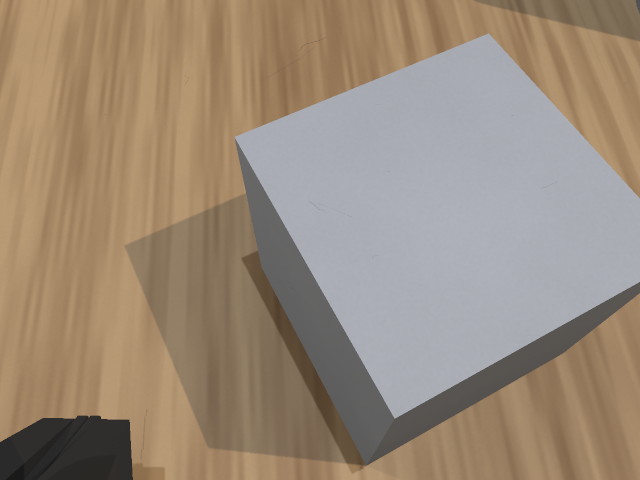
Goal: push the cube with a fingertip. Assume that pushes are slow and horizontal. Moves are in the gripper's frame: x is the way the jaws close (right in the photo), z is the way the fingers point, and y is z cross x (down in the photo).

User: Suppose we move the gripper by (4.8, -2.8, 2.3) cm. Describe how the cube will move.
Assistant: It slides along with almost no turn.
